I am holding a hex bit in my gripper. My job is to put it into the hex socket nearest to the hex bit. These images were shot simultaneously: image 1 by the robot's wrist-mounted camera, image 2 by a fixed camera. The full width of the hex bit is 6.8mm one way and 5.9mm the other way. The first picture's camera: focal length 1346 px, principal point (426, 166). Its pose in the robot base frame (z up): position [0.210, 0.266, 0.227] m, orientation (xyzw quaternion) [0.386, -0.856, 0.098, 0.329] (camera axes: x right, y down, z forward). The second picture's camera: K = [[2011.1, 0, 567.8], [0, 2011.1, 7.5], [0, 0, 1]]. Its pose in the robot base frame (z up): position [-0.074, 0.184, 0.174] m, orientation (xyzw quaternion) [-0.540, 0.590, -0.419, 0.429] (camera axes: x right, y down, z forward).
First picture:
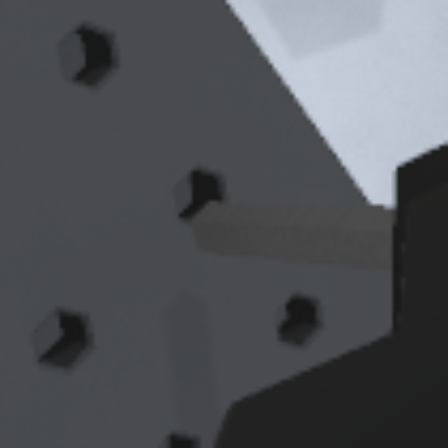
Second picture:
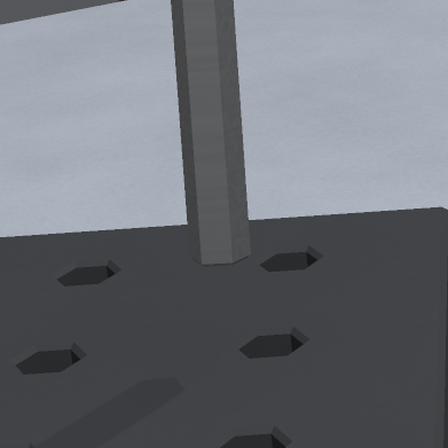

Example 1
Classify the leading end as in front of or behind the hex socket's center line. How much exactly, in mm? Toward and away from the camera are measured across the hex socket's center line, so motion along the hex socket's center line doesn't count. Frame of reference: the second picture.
Behind, 1.6 mm

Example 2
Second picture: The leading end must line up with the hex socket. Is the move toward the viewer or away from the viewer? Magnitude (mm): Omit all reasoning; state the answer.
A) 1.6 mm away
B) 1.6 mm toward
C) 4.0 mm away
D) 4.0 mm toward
B

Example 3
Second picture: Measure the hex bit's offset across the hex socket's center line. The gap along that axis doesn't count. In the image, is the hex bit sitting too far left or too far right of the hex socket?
Left

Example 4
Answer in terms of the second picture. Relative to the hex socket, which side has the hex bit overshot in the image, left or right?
Left

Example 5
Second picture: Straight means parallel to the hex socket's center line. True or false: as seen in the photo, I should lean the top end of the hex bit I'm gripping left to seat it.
True

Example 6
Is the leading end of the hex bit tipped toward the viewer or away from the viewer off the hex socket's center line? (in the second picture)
Toward

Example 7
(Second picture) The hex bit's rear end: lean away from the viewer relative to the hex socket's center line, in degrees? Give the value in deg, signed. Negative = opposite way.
6.3
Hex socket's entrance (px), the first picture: (201, 198)
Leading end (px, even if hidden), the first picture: (213, 228)
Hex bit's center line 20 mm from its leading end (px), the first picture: (297, 233)
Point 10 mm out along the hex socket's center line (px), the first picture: (242, 206)
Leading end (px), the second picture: (220, 259)
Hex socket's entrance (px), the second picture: (270, 342)
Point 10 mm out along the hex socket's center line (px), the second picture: (262, 260)
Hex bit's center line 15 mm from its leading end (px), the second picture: (211, 129)
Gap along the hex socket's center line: 10.1 mm
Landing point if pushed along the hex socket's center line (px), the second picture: (229, 341)
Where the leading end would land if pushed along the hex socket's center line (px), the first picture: (172, 218)
